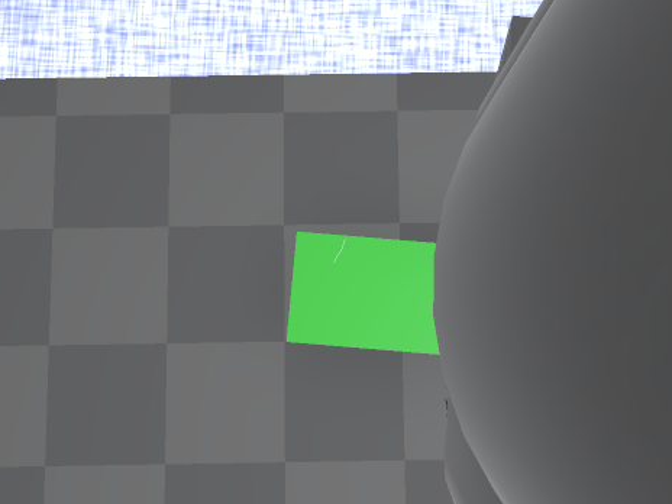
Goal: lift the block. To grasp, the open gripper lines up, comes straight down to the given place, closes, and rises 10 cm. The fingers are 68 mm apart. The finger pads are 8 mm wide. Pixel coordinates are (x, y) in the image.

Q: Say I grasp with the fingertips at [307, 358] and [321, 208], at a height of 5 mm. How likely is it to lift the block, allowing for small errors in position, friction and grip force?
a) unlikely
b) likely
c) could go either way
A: b
